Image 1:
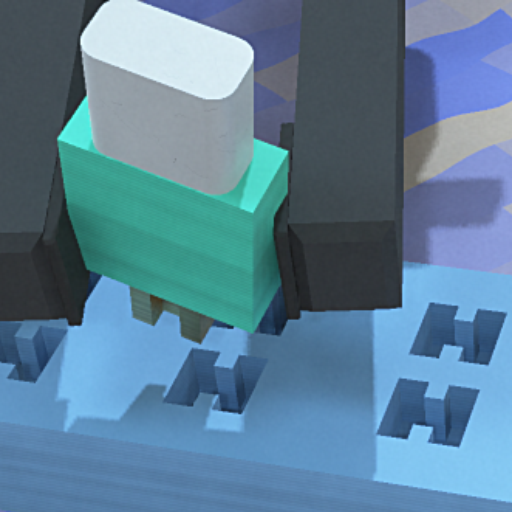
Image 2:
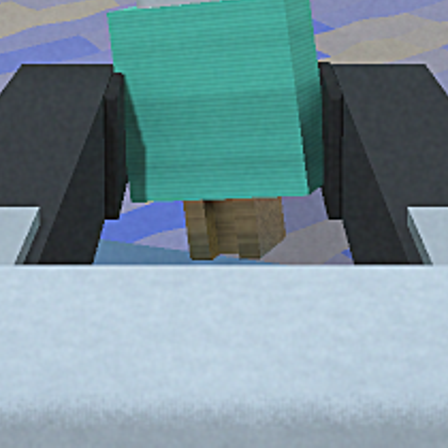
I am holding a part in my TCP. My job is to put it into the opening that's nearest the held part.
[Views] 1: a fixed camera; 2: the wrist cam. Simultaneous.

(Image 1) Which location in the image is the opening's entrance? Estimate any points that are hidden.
[216, 380]
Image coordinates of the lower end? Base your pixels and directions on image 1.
[183, 304]
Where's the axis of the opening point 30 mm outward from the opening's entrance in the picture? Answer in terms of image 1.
[180, 174]
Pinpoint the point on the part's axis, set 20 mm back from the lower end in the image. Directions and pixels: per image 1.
[176, 200]
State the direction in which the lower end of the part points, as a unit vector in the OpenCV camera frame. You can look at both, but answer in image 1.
[-0.09, 0.53, 0.85]
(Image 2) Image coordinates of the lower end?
[239, 249]
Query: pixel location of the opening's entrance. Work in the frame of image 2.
[214, 309]
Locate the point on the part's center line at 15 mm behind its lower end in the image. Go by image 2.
[222, 122]
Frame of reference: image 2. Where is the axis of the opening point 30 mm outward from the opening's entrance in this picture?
[214, 78]
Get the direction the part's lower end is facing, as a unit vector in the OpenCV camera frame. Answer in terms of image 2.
[0.13, 0.99, 0.01]
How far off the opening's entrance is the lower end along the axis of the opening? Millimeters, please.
9.6 mm
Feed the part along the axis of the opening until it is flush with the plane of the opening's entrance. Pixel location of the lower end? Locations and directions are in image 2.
[238, 321]
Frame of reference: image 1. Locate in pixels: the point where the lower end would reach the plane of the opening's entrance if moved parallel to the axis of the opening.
[194, 366]
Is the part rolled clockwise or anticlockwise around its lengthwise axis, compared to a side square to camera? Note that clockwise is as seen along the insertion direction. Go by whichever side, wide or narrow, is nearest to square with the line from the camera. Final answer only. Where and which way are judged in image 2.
clockwise
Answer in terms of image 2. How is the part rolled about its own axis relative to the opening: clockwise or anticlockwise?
clockwise
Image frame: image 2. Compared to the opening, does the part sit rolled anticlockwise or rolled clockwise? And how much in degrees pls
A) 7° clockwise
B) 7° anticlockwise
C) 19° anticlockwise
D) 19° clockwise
A
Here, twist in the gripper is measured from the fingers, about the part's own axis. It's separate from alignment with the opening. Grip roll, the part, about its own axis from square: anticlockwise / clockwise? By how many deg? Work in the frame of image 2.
22° clockwise
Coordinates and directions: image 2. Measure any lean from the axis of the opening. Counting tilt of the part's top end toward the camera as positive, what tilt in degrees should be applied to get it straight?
16°
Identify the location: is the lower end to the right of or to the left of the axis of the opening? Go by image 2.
right
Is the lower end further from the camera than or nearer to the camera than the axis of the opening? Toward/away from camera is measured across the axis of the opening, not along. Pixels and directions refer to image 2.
nearer
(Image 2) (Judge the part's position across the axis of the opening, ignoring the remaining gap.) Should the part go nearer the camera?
No
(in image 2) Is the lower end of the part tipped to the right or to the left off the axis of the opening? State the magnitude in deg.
8° right
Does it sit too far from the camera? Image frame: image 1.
Yes.
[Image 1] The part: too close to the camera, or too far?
Too far
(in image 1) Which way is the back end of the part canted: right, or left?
It's canted right.
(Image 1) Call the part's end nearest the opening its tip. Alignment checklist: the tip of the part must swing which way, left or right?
right
